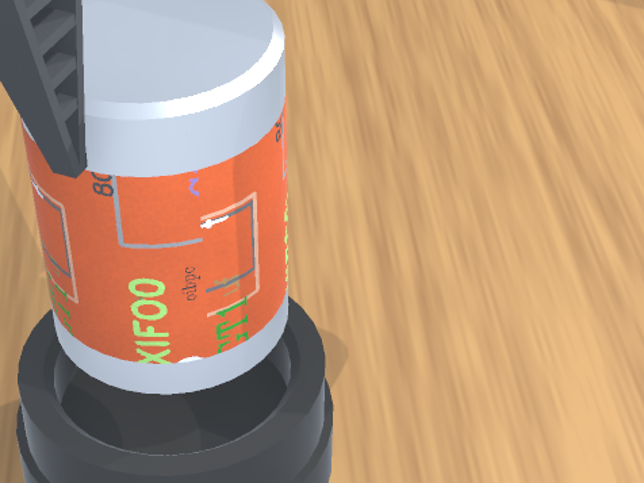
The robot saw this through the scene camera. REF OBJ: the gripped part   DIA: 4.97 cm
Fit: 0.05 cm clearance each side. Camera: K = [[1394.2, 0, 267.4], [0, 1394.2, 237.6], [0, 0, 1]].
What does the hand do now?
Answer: Shift the gripped part 1 mm to the left and 6 mm toward the viewer. Then guide it straight in.

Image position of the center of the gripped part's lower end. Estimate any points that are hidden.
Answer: (172, 315)

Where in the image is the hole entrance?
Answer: (172, 360)

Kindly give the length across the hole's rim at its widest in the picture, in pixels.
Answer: 237 px

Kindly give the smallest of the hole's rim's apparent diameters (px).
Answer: 163 px

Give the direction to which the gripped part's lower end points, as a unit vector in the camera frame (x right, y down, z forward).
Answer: [0.02, 0.76, 0.65]

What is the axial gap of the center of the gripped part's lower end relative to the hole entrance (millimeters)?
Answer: 7 mm

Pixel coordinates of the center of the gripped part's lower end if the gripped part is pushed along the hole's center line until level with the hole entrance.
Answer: (174, 340)
